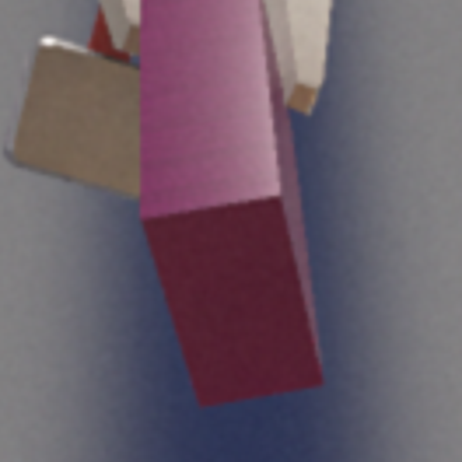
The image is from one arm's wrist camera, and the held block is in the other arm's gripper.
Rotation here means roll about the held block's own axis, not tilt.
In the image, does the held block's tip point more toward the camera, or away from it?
Toward
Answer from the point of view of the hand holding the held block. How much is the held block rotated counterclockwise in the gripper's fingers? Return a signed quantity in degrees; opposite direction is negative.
-32
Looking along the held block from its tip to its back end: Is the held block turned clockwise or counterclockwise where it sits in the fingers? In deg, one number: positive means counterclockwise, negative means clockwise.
32
